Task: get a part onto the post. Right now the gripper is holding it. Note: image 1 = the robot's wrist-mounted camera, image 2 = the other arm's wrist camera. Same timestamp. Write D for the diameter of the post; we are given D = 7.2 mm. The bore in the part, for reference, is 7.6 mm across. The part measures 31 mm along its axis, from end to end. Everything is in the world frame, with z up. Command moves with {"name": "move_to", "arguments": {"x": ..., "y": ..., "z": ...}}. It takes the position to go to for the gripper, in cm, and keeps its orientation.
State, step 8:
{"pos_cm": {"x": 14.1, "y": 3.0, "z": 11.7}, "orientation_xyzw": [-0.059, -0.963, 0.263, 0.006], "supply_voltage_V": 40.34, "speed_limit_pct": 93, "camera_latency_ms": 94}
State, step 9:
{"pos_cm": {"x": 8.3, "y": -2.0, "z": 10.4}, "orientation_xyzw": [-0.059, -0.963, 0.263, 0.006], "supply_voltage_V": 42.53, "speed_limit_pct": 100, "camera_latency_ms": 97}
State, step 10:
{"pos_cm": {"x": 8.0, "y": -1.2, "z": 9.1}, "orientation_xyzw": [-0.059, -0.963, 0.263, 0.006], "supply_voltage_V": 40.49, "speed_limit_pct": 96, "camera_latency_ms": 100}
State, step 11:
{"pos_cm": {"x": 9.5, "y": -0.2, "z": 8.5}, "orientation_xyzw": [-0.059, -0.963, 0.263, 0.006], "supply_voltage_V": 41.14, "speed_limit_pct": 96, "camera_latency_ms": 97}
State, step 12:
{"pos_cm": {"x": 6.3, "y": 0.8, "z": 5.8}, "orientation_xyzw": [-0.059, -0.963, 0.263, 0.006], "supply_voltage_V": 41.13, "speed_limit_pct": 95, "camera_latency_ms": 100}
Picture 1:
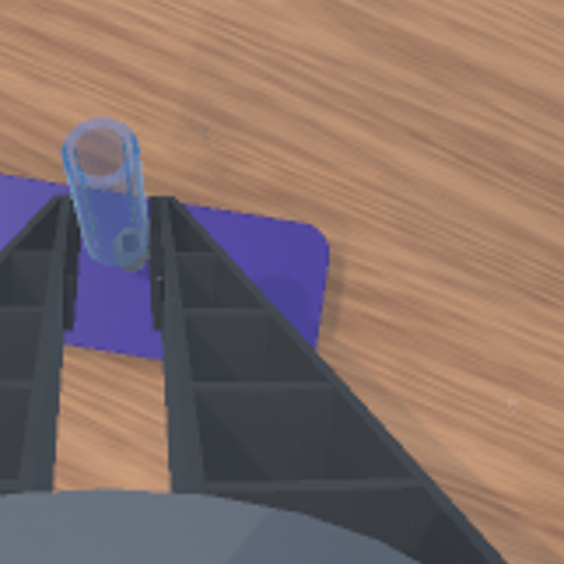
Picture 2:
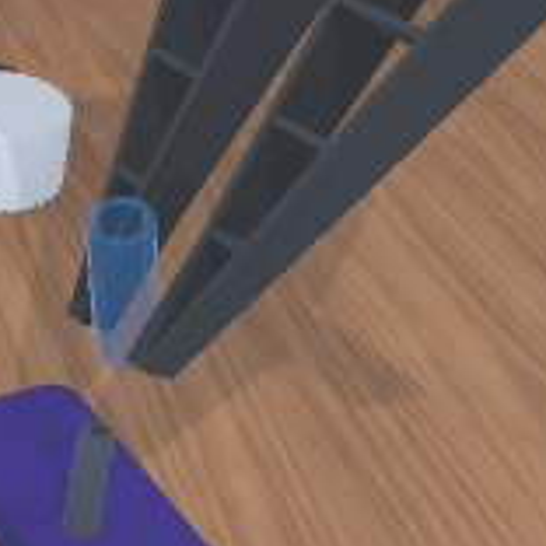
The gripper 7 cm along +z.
{"name": "move_to", "arguments": {"x": 6.3, "y": 0.8, "z": 12.8}}
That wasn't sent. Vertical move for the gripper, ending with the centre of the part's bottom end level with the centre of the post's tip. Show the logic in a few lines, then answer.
Now at {"x": 6.3, "y": 0.8, "z": 5.8}
Move by {"x": 0.0, "y": 0.0, "z": -2.0}
x: 6.3 + 0.0 = 6.3
y: 0.8 + 0.0 = 0.8
z: 5.8 - 2.0 = 3.8
=> {"name": "move_to", "arguments": {"x": 6.3, "y": 0.8, "z": 3.8}}
